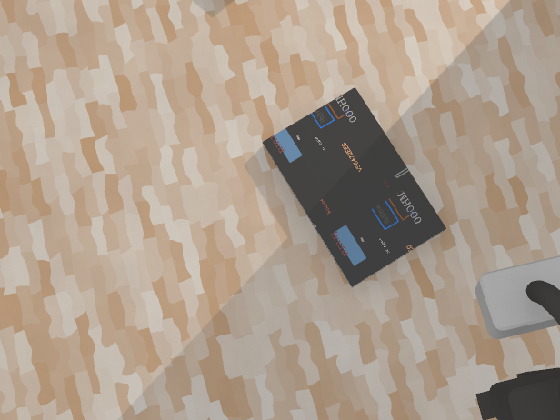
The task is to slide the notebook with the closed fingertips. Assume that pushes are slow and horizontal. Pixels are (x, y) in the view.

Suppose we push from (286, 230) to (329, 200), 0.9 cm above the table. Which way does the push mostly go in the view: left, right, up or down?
right

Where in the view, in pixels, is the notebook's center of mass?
(353, 186)

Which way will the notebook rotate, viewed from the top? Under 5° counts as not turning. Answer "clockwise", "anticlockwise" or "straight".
straight
